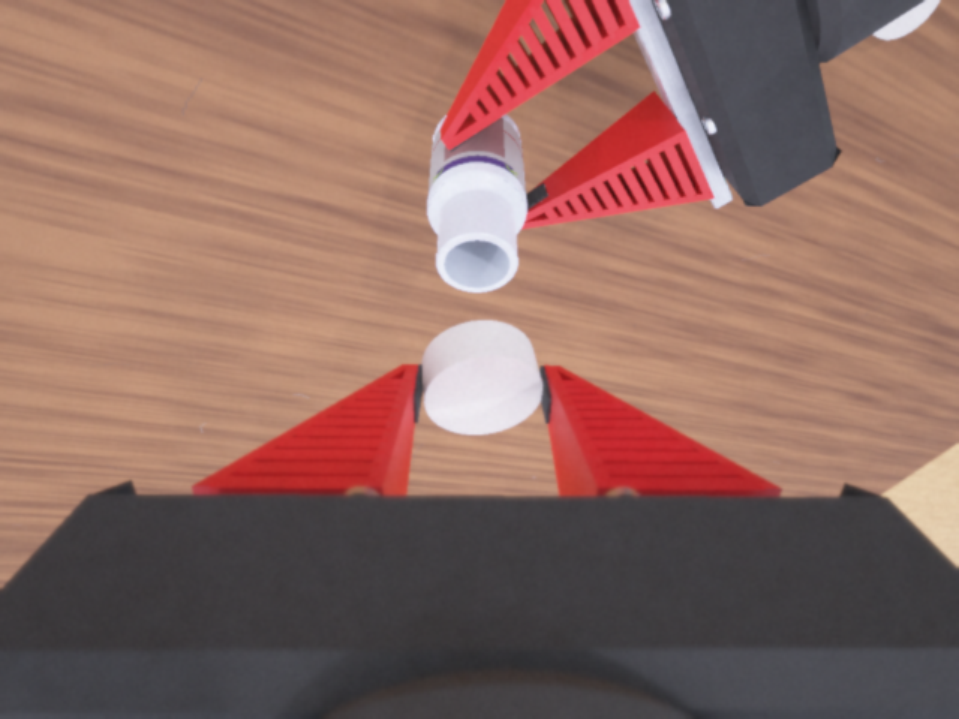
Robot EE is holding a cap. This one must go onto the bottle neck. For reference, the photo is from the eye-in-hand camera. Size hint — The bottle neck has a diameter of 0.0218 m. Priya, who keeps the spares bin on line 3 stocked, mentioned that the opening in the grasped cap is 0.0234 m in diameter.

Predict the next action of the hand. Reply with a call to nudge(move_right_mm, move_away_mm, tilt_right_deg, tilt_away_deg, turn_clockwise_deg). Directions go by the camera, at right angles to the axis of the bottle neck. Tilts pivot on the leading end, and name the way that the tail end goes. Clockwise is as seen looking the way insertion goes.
nudge(-0.2, -5.0, -7, 8, 0)
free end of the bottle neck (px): (477, 265)
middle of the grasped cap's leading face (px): (477, 361)
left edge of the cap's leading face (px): (421, 367)
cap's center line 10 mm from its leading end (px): (483, 392)
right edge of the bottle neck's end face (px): (515, 265)
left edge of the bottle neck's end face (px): (438, 265)
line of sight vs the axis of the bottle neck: 44.4°
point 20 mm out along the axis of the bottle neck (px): (477, 322)
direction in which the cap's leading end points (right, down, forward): [-0.13, -0.71, 0.69]
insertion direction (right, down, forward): [0.00, -0.81, 0.59]
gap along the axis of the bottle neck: 28 mm
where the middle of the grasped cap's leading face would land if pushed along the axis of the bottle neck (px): (477, 278)
